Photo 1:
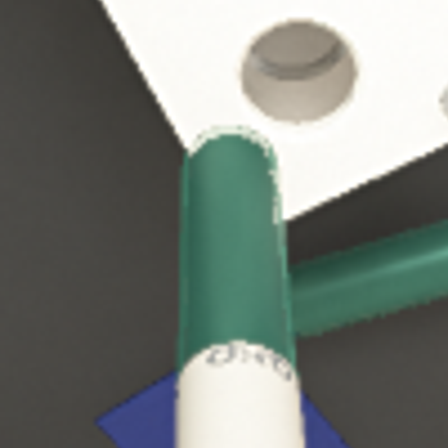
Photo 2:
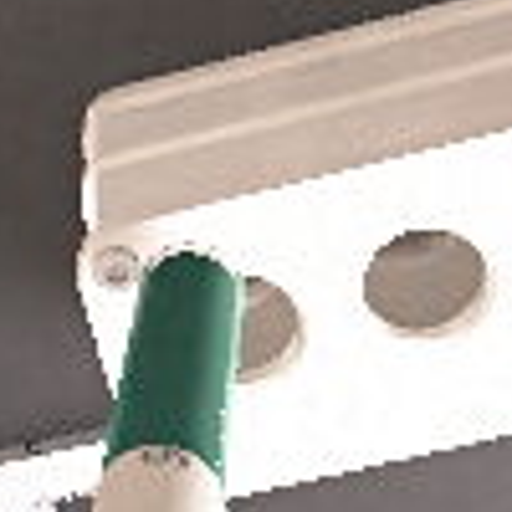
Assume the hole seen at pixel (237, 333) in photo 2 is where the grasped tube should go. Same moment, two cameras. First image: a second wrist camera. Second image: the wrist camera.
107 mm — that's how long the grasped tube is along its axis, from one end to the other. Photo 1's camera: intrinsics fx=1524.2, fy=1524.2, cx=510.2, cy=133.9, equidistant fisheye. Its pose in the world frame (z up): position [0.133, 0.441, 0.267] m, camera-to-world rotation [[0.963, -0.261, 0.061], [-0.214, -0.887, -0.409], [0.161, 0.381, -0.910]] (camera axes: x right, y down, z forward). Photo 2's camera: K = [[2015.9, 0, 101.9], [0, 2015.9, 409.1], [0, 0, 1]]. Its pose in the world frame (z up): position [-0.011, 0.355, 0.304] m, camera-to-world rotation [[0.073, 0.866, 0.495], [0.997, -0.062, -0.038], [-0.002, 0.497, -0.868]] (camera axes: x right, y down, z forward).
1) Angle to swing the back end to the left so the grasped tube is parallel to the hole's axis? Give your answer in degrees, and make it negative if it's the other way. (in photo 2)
-5.8
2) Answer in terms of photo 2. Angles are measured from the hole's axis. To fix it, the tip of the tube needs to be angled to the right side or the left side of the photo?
It needs to be angled to the left side.
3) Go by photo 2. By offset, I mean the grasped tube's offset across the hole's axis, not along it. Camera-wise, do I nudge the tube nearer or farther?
farther
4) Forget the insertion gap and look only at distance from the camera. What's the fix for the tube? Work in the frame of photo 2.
Move it away from the camera.
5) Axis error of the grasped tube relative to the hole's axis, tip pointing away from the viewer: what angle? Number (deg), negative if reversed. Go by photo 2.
+0.9
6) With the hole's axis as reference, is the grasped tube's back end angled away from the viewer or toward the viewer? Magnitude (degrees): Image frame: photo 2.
Toward, 0.9 degrees
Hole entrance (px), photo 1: (299, 81)
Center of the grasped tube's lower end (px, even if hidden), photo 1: (230, 164)
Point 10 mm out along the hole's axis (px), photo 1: (301, 106)
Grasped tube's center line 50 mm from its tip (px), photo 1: (237, 376)
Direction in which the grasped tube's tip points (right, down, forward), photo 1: [-0.17, -0.47, 0.87]
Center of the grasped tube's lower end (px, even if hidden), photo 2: (191, 286)
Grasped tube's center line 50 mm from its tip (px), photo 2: (161, 486)
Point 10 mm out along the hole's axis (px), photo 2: (242, 368)
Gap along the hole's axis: 9.1 mm
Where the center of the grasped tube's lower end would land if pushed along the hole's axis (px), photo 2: (189, 256)
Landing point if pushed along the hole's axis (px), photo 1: (231, 139)
